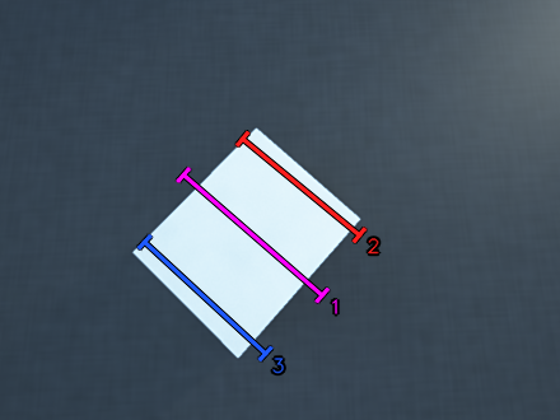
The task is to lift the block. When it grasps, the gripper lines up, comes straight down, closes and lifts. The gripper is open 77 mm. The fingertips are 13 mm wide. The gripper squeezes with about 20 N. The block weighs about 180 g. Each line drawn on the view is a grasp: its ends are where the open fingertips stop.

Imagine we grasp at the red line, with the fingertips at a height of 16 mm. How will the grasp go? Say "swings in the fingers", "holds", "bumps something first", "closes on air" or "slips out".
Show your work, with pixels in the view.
Open fingertips: (242, 138) and (359, 235)
Way in: clear.
The fingers overlap it by 34 mm from their tips.
Width at the pads: 57 mm
Once gripped, the pads press on it head-on.
Weight: about 180 g
Center of mass: (255, 240), 34 mm horizontally from the middle of where it's gripped
The pads can hold that.
Answer: holds
